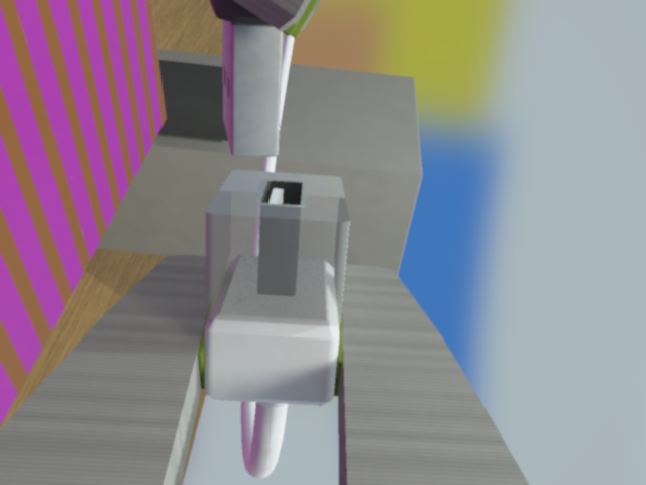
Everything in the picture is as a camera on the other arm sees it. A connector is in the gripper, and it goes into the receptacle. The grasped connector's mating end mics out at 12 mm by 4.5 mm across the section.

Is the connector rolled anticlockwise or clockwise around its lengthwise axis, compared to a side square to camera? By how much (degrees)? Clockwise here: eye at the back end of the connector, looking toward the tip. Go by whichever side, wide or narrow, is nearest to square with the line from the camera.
Anticlockwise, 6°

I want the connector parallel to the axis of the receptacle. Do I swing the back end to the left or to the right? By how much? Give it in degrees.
0°

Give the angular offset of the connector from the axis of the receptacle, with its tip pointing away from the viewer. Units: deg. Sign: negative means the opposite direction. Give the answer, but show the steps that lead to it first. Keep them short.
If it were straight, the connector would be seen about 81° from end-on
It's seen about 72° from end-on
Its back end leans 81 - 72 = 9° toward the viewer, so its tip points away from the viewer
=> 9

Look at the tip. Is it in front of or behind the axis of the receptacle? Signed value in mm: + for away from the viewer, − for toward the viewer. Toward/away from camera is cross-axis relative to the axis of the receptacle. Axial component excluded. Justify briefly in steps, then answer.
Tip at [248, 136], receptacle at [283, 192]
Gap along the axis ≈ 8.9 mm
Pushed straight in, it lands at [246, 218]
Its miss has a component of 27.7 px toward the viewer
Scale that way ≈ 2.25 px/mm
Offset = 27.7 / 2.25 = 12.3 mm
=> -12.3

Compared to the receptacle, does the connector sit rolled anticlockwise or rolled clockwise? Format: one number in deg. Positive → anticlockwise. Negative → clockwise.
13

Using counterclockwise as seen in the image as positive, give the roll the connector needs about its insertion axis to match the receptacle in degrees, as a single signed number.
-13

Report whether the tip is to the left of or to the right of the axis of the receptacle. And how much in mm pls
Left, 4.3 mm

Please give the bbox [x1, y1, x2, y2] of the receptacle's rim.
[260, 180, 302, 205]

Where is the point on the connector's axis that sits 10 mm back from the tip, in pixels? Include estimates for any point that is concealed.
[250, 36]

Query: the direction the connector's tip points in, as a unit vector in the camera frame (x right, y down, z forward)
[-0.08, 0.87, 0.48]

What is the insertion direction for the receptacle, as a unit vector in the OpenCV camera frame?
[-0.07, 0.94, 0.33]

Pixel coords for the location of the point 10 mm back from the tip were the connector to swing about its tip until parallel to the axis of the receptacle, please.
[251, 34]

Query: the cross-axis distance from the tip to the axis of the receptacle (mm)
13.0 mm
